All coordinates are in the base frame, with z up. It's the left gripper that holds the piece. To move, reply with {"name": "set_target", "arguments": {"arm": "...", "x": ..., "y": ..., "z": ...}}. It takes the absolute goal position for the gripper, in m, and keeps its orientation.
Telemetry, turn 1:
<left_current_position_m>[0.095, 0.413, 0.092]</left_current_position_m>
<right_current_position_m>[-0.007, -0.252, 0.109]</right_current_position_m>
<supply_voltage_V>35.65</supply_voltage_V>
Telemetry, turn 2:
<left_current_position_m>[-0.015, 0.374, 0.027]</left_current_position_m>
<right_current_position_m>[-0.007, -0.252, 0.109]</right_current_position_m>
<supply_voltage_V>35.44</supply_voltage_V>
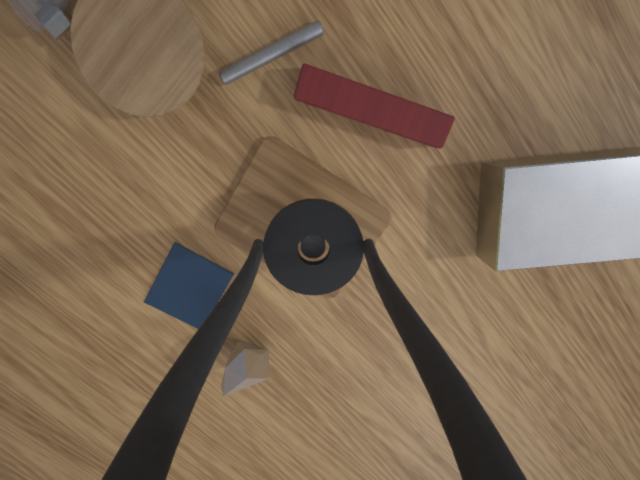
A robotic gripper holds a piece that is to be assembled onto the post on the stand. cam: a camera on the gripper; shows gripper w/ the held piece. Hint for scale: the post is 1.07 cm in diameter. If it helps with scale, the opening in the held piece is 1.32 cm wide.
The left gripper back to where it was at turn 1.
{"name": "set_target", "arguments": {"arm": "left", "x": 0.095, "y": 0.413, "z": 0.092}}
